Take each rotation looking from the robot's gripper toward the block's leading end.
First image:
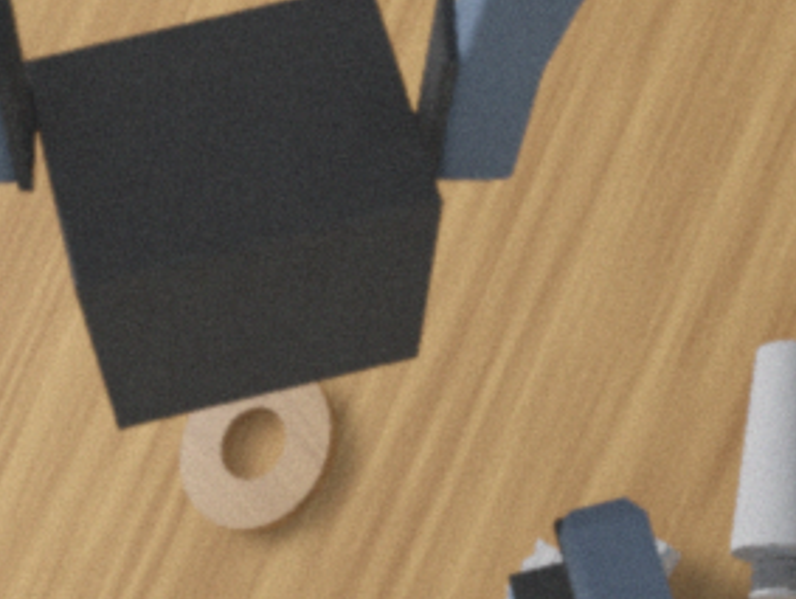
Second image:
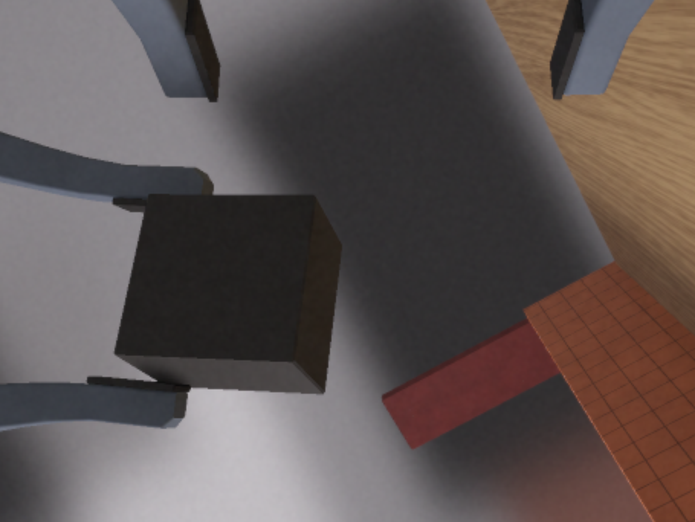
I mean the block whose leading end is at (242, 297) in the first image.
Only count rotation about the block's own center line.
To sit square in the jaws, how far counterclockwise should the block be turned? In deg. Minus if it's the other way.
-13
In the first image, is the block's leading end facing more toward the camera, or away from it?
away
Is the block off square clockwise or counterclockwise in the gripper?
counterclockwise
